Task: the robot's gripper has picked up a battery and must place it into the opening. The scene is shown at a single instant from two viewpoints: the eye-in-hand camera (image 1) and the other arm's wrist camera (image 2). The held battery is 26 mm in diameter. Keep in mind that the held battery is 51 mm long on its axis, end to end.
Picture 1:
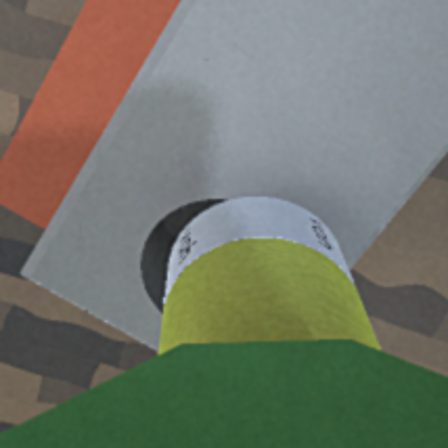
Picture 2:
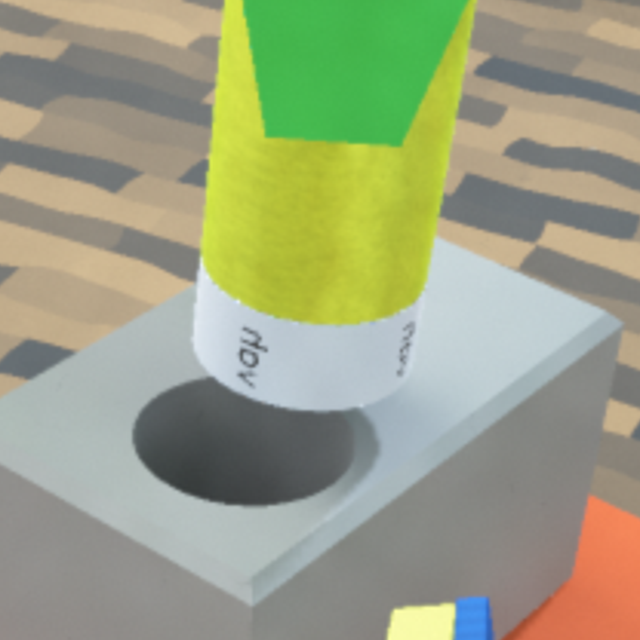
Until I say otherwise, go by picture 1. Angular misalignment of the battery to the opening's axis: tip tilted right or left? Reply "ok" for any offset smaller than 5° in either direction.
ok
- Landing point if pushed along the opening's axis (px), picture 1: (253, 241)
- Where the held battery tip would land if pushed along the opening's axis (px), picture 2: (297, 416)
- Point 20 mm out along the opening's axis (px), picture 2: (254, 294)
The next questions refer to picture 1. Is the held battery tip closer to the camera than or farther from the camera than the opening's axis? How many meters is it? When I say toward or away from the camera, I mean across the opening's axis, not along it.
Closer, 0.0056 m
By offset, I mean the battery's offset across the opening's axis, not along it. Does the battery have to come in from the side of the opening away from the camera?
No
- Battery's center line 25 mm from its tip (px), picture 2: (328, 160)
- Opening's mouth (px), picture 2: (244, 438)
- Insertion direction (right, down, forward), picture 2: [-0.06, 0.77, 0.64]
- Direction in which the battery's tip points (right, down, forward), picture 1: [0.06, -0.29, 0.96]
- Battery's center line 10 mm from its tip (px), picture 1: (260, 317)
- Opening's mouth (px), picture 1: (218, 270)
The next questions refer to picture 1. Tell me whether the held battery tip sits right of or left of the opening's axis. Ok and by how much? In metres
Right, 0.0058 m
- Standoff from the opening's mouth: 0.0096 m
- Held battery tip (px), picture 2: (302, 350)
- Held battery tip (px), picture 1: (255, 274)
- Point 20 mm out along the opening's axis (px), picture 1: (215, 353)
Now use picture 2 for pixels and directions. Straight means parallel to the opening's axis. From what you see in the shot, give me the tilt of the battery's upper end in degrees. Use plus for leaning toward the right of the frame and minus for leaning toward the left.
2°
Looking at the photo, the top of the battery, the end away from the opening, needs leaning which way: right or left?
left
